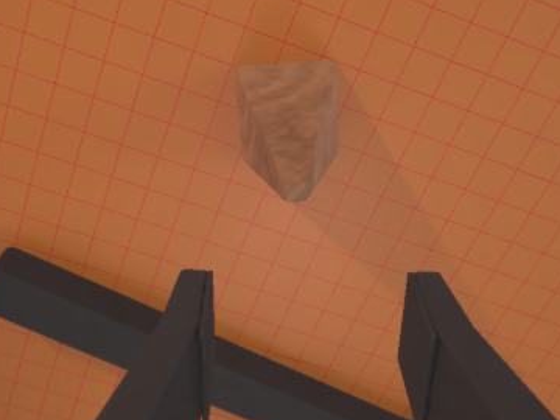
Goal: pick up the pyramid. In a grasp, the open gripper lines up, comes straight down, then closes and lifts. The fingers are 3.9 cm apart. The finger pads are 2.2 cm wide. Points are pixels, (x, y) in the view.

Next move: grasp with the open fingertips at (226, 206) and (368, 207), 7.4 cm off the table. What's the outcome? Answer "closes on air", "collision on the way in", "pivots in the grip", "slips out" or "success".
closes on air
